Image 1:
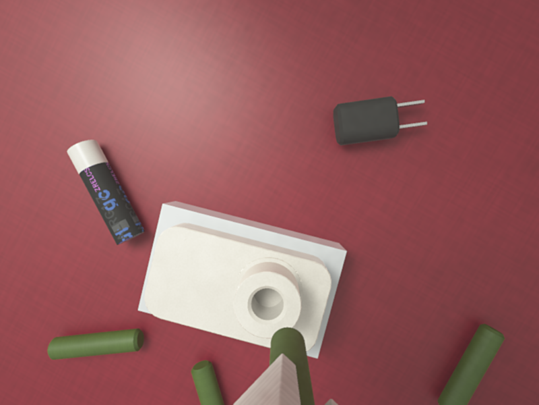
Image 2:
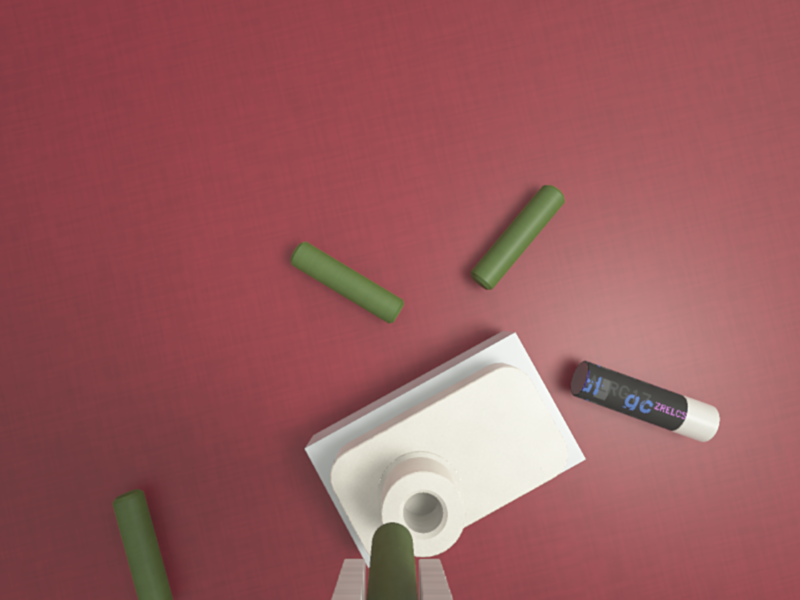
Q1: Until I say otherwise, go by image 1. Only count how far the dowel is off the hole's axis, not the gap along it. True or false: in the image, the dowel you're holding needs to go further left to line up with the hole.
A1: True

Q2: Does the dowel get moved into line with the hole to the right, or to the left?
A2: left

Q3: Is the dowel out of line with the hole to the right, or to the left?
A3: right

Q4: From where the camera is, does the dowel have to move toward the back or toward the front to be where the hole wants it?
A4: front

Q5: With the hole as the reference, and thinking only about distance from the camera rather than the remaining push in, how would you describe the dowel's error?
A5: Further from the camera than the target
